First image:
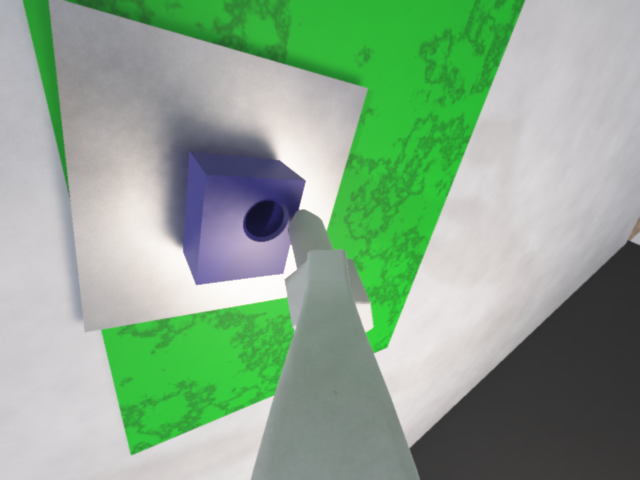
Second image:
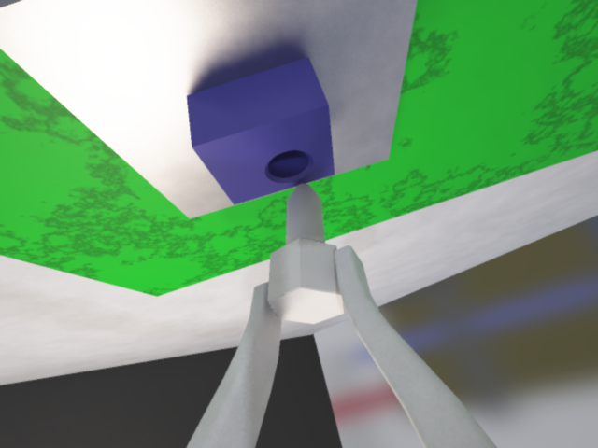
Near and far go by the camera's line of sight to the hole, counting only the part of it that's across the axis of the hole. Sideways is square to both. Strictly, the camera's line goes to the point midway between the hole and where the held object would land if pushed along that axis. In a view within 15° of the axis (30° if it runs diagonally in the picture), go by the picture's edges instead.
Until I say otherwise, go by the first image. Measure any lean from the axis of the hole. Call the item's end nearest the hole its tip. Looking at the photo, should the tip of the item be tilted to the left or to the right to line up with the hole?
To the left.
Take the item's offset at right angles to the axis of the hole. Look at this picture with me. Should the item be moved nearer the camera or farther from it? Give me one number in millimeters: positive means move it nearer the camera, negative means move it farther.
+11.6 mm
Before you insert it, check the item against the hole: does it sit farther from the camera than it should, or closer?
Farther
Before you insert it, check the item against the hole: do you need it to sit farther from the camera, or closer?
Closer
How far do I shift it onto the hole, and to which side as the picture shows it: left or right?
15.3 mm to the left
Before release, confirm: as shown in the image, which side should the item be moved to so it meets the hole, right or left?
Left
